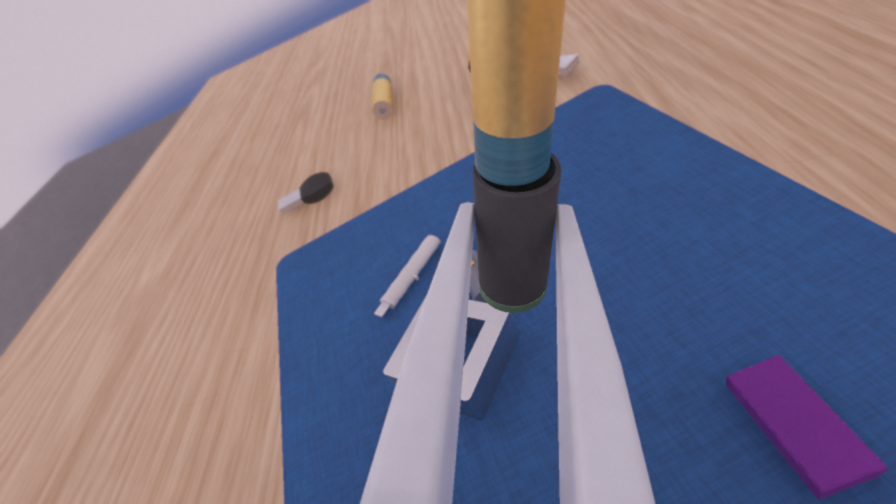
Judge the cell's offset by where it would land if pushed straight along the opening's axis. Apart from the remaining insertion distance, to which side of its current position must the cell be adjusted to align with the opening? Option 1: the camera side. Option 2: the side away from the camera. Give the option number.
1
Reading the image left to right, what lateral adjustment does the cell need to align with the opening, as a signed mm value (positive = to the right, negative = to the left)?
+1 mm
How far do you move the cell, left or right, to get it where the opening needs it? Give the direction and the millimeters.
1 mm right
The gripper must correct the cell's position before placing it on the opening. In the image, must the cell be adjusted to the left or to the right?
To the right
